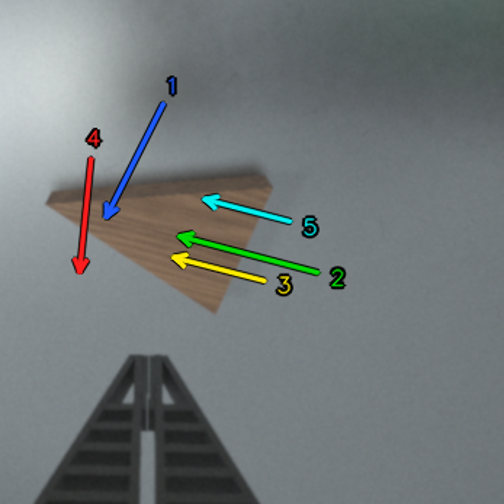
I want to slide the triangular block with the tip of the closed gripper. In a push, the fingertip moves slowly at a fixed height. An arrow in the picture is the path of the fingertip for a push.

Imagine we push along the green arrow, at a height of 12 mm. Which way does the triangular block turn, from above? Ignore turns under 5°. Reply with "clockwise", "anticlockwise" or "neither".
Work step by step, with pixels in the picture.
The push goes from (317, 272) to (179, 236).
In the picture, it goes mostly left.
The center of mass is at (177, 231). Projected to the push's height, it's at (178, 235).
The push's line passes through the center of mass.
Pushing left, through the center of mass, slides it with almost no turn.
Answer: neither
